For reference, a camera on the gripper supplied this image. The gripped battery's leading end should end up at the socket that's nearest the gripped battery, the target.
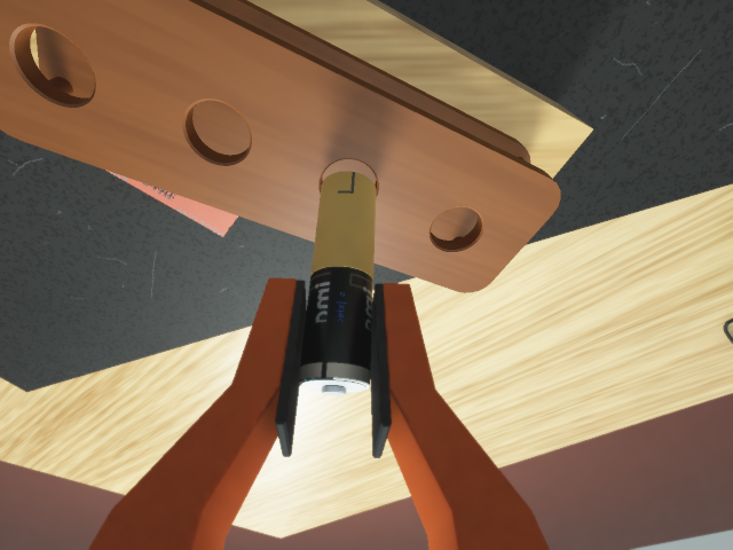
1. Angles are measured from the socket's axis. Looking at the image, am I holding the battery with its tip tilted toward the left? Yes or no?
No
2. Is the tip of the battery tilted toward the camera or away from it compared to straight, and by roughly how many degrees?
Toward the camera, 23°
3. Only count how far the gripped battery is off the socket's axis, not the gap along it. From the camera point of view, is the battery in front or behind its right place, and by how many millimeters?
In front, 0.7 mm
